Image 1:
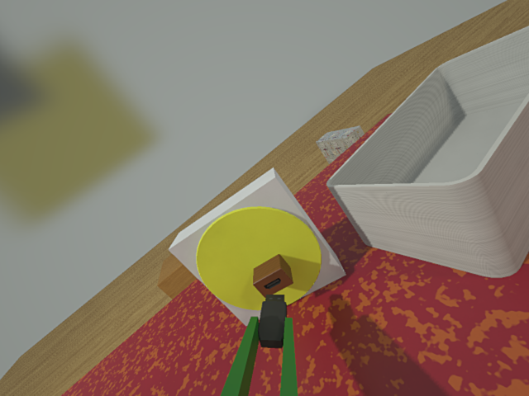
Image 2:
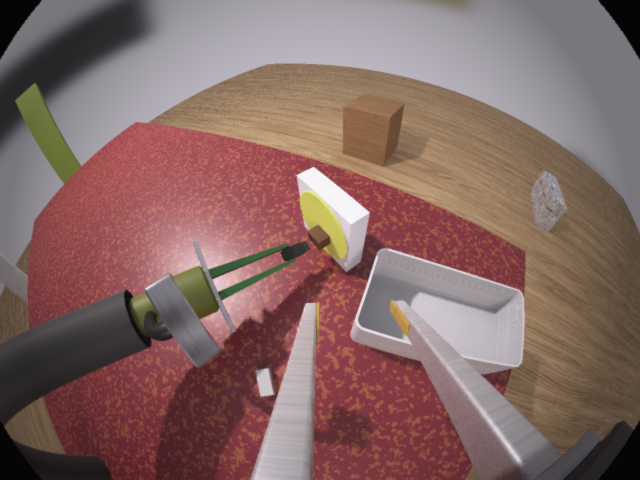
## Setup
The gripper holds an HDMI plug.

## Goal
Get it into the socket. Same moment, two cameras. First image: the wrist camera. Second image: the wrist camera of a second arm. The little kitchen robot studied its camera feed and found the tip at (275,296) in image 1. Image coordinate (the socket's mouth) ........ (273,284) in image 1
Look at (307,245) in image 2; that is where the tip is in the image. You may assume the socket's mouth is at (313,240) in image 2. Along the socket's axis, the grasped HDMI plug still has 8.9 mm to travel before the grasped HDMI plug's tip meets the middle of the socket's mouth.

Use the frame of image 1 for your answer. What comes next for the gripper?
Tilt the HDMI plug's rear end 7° right and 3° away from the camera, pivoting on its tip. Twist it 29° counterclockwise, as seen from its rear end. Shift the HDMI plug 1 mm left and 4 mm toward the camera. Then guide it straight in.
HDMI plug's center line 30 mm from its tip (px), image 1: (272,330)
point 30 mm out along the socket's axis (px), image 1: (275,316)
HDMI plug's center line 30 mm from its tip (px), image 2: (288,253)
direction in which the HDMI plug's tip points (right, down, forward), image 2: [0.85, -0.38, 0.36]
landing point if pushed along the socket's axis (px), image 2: (313,242)
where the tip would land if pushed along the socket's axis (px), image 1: (274,288)
